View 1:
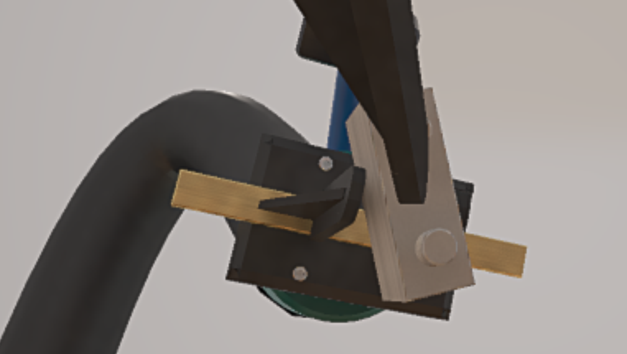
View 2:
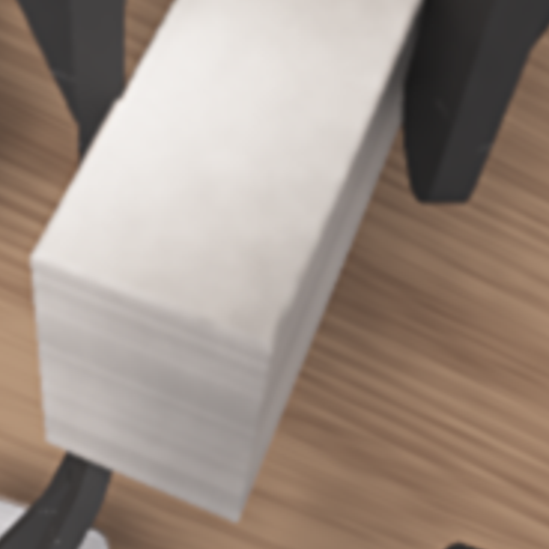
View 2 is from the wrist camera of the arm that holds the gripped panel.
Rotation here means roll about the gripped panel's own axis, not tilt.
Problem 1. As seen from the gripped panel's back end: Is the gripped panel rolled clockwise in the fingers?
Yes
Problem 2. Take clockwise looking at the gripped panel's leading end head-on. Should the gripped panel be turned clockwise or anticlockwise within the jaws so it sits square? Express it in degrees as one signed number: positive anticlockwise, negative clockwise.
-24
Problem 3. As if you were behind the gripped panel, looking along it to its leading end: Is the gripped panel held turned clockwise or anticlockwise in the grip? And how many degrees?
Clockwise, 24°
